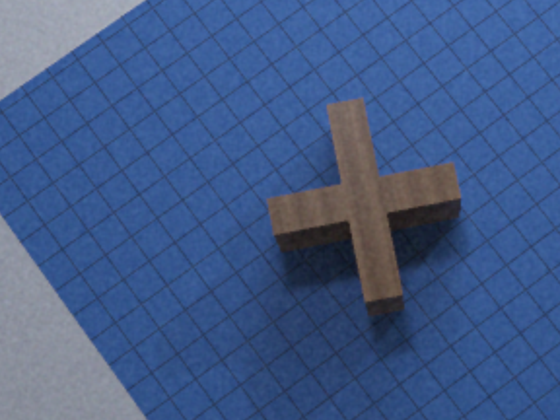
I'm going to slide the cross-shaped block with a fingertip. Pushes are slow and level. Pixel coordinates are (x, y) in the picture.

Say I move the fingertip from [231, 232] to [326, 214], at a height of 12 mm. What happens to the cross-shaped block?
It slides along with almost no turn.
